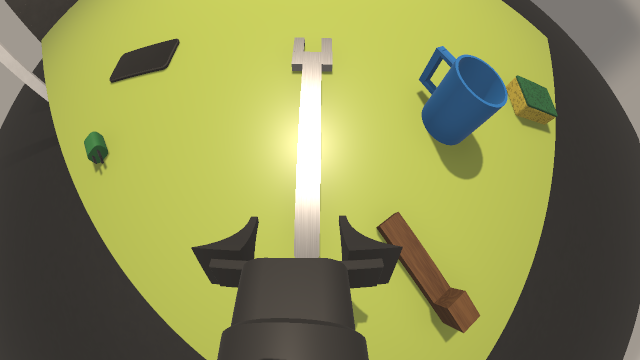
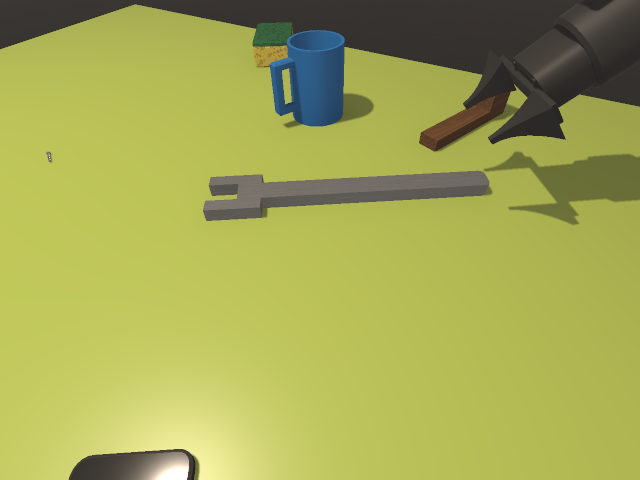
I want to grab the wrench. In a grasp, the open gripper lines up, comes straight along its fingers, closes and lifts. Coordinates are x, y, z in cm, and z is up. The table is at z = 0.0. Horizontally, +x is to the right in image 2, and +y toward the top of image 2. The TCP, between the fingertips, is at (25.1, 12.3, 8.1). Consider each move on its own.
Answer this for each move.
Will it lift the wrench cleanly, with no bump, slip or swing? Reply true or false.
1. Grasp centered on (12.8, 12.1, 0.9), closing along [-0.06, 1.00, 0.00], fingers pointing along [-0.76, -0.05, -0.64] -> true
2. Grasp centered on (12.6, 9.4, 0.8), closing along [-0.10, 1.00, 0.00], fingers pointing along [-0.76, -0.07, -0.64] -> false
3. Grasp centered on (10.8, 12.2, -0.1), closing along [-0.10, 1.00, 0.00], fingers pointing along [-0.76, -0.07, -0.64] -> false
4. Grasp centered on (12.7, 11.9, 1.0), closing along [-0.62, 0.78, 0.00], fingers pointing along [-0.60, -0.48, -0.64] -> false
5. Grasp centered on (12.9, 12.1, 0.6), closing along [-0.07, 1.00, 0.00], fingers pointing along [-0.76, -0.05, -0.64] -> true
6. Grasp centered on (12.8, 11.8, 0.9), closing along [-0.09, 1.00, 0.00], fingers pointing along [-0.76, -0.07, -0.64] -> true
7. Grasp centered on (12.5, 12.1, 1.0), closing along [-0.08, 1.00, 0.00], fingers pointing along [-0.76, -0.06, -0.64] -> true
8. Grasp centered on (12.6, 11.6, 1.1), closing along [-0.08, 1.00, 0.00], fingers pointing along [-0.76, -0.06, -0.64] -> true
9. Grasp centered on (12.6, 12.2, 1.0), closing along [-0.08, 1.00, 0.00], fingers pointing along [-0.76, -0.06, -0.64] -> true
